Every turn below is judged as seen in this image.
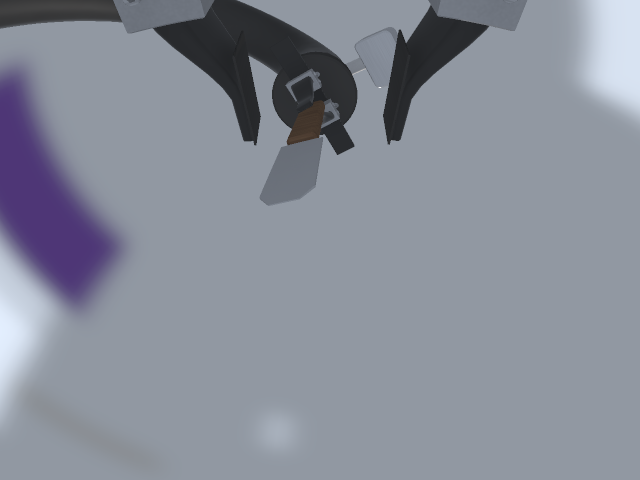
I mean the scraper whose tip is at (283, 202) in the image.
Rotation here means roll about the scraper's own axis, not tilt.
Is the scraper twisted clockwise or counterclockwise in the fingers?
Clockwise
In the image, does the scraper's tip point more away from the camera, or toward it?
Toward
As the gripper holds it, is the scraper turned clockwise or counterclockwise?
Clockwise
